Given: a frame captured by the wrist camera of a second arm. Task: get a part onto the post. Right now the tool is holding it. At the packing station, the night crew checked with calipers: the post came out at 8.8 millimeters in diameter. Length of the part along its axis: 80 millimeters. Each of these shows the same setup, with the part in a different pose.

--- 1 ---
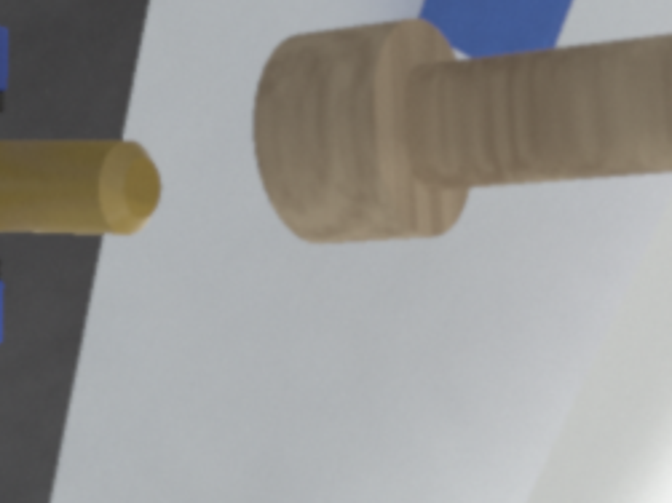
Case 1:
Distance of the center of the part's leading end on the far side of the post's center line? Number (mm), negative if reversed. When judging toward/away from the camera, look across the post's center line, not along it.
2.9
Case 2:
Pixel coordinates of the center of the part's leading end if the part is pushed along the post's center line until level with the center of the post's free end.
[161, 139]

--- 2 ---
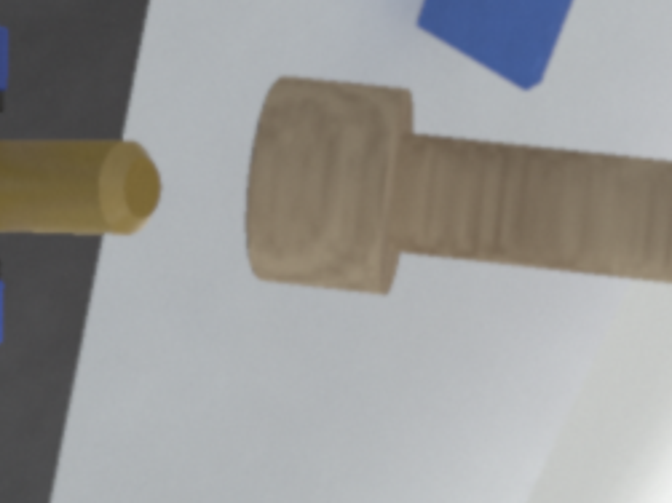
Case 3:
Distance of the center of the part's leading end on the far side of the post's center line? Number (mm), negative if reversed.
3.4
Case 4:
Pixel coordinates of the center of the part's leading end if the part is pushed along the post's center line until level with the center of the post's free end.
[165, 176]

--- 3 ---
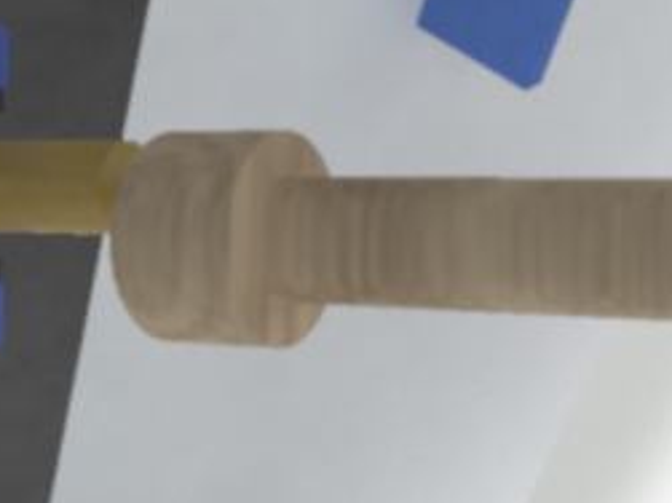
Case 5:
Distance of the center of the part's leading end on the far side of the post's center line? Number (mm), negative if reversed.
-1.6
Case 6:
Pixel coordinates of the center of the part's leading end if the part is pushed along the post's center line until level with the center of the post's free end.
[130, 234]

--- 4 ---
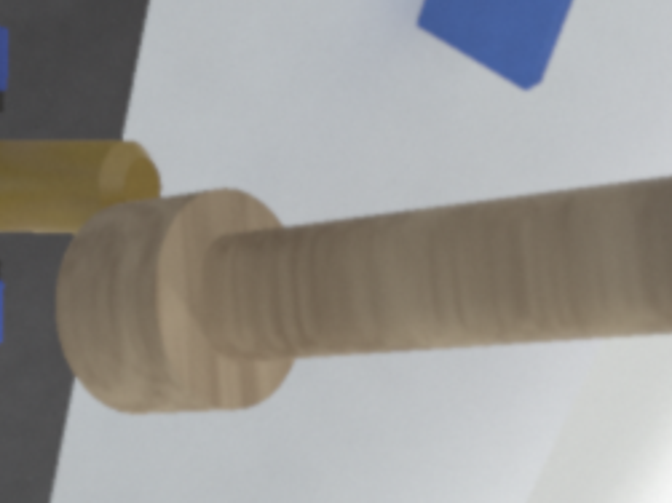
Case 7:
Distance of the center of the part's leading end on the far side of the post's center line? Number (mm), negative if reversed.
-2.8
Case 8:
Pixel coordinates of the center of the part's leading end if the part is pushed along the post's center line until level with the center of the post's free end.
[118, 306]

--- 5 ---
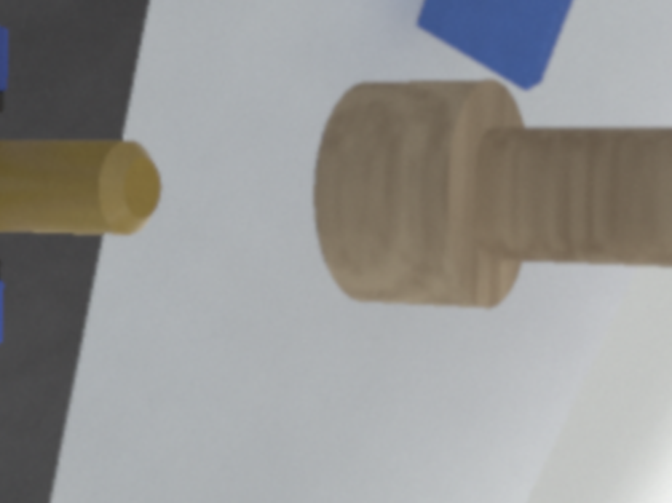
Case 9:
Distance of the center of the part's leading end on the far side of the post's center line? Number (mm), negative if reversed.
0.0
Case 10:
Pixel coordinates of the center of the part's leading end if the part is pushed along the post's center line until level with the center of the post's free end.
[143, 187]

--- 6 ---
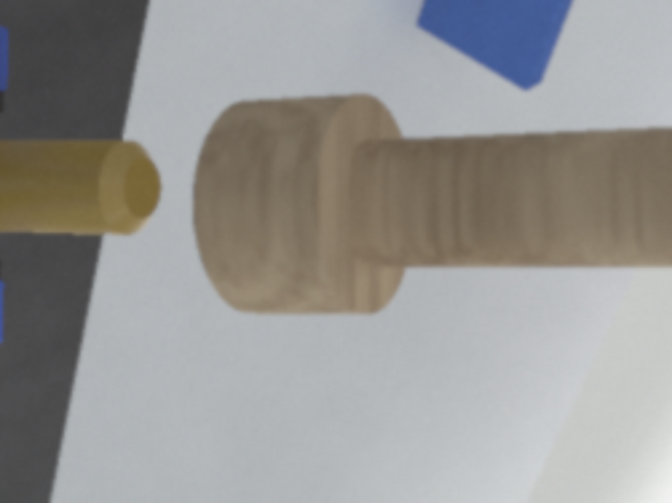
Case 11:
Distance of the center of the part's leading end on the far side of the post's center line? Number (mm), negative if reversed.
-0.6
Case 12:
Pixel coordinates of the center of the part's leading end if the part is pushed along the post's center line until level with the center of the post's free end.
[138, 204]

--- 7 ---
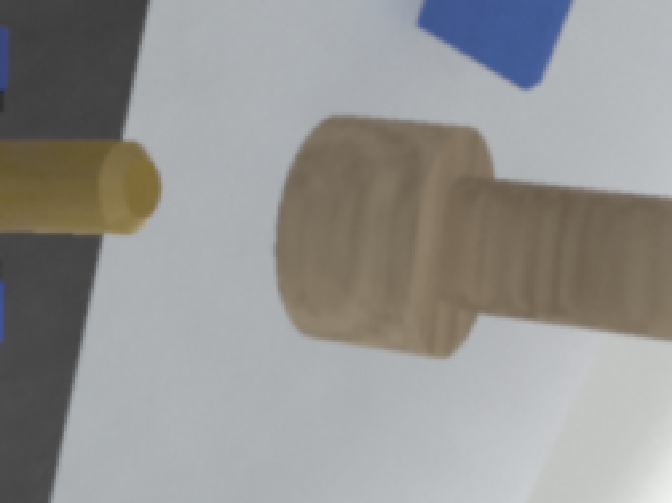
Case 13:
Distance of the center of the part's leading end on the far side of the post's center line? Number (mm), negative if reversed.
-3.4
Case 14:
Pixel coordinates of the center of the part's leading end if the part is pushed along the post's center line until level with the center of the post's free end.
[118, 220]

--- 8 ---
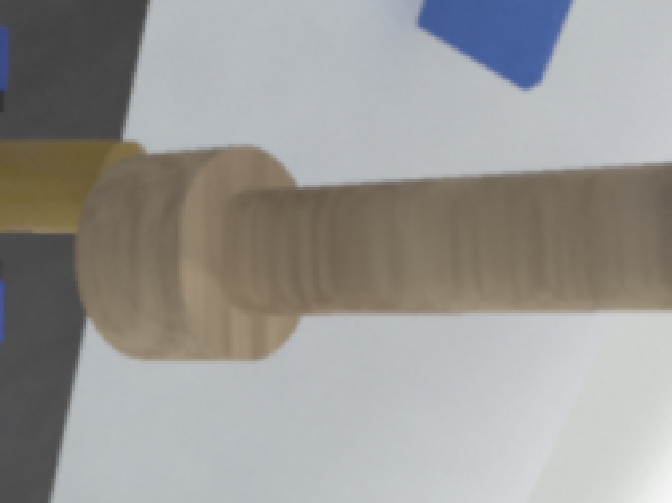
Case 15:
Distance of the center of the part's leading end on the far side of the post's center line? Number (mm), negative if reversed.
-0.5
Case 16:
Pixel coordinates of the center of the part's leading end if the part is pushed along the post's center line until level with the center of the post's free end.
[136, 256]
